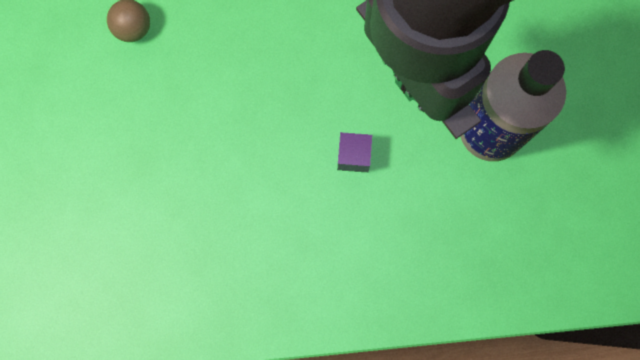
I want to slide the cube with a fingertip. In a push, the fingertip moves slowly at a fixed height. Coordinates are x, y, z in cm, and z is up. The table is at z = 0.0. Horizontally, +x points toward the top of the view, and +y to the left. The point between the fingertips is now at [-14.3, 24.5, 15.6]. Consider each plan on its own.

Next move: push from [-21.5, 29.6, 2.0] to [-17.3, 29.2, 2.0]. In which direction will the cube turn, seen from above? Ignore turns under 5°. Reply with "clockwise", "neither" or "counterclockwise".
clockwise

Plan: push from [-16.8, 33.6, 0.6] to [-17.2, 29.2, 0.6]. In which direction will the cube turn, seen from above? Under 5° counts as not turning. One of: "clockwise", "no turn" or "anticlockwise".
anticlockwise

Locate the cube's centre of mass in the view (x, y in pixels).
[354, 152]

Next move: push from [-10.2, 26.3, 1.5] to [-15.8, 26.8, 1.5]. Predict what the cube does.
It slides, and turns clockwise by about 40° (seen from above).

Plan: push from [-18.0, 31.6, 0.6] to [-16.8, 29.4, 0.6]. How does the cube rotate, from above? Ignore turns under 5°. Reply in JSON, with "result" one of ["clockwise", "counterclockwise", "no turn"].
{"result": "counterclockwise"}

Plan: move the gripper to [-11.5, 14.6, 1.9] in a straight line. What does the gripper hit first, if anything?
The bottle

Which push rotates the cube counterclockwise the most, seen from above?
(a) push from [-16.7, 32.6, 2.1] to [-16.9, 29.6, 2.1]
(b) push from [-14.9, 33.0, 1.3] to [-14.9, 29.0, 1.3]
(a)
